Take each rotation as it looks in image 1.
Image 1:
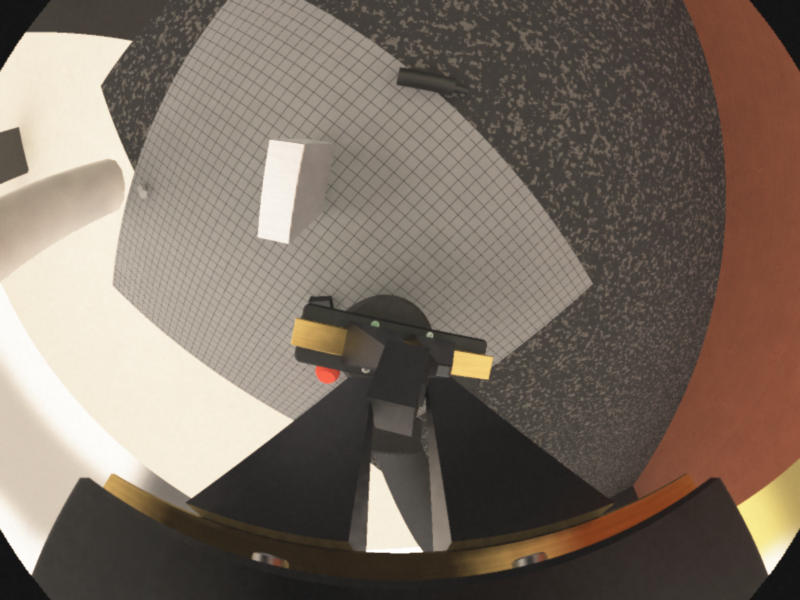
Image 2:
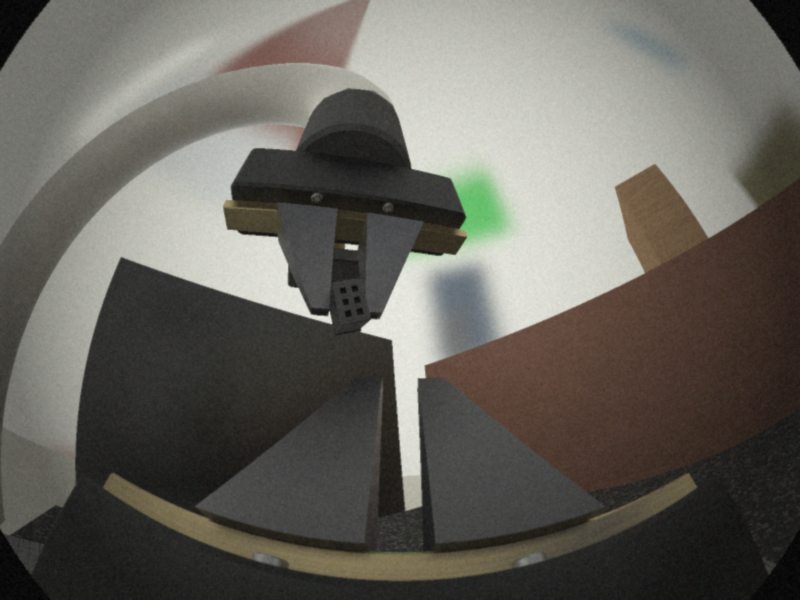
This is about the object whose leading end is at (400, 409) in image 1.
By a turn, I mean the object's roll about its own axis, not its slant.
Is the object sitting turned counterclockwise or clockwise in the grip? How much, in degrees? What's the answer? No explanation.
15 deg clockwise
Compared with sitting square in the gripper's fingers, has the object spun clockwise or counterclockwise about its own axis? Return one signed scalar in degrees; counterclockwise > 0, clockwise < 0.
-15
